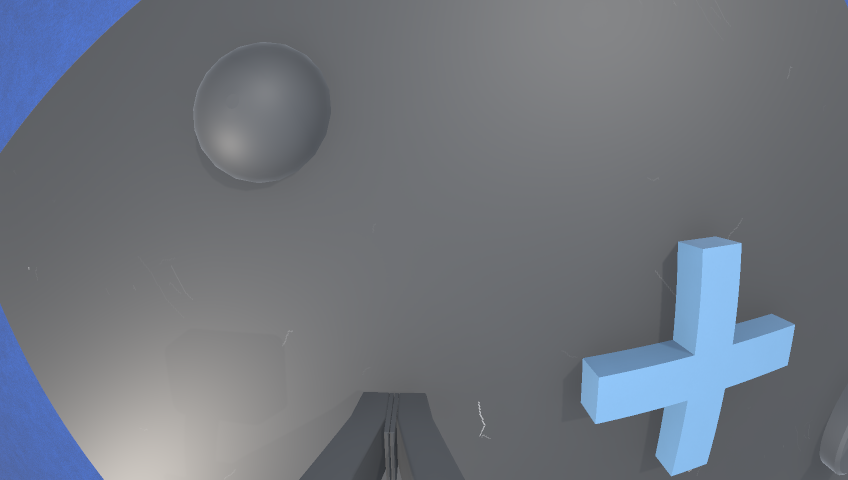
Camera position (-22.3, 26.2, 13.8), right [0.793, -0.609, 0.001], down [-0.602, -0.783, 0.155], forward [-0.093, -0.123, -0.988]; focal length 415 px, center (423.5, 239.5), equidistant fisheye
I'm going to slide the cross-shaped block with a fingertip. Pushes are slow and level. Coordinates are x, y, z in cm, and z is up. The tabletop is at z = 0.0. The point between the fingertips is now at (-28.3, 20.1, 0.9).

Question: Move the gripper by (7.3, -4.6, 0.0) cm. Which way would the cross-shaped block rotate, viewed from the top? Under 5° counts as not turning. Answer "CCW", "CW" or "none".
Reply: none

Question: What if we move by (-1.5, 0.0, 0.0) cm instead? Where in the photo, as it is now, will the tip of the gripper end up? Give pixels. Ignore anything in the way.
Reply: (364, 435)

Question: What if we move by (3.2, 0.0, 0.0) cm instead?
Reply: (466, 370)
